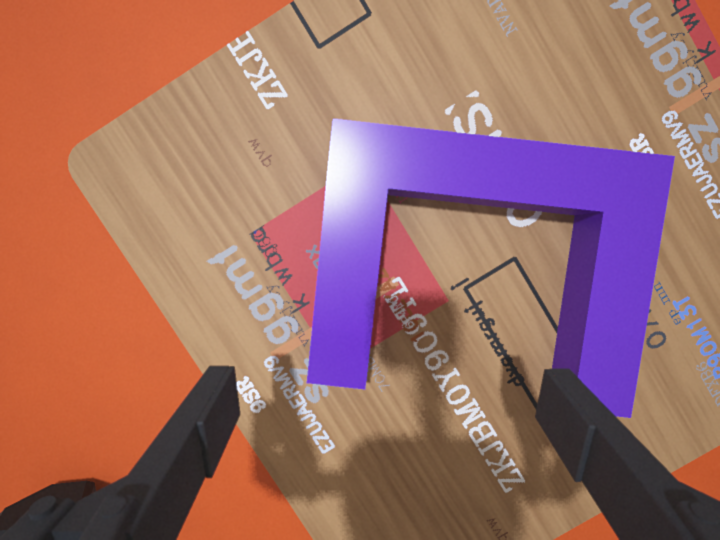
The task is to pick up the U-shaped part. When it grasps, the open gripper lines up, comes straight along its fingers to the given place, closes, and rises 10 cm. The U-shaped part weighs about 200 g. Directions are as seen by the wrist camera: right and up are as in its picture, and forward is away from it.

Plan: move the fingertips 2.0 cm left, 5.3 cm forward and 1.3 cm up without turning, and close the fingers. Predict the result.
It's held firmly, and lifts cleanly.

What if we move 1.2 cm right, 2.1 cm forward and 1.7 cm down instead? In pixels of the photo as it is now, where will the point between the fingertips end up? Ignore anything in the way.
[413, 415]

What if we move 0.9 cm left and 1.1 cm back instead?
[362, 400]
